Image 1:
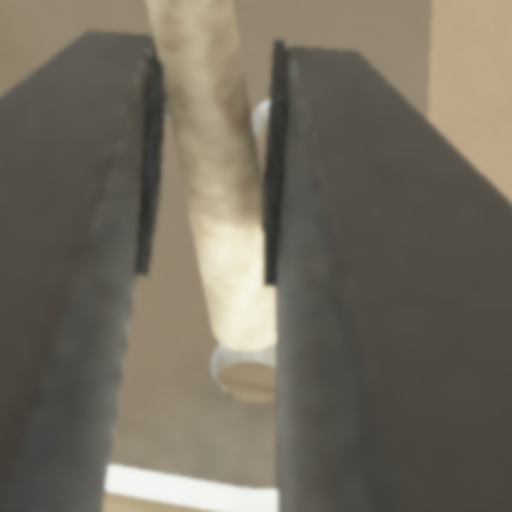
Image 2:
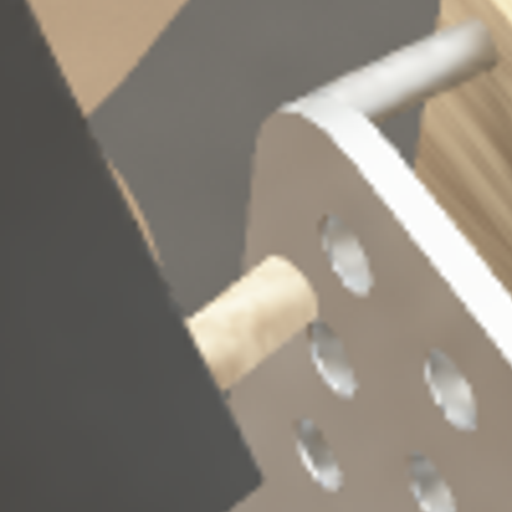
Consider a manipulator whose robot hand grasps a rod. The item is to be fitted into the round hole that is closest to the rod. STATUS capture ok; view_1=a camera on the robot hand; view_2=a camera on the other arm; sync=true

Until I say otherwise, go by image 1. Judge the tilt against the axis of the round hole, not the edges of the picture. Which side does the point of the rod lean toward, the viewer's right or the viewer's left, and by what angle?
The viewer's right, 11°

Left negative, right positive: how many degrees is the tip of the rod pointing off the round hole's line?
11°

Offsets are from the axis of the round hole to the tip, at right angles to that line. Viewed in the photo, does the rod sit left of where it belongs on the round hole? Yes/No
Yes

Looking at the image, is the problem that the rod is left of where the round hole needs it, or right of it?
It's left of it.

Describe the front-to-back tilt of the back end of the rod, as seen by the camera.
Leaning away from the camera
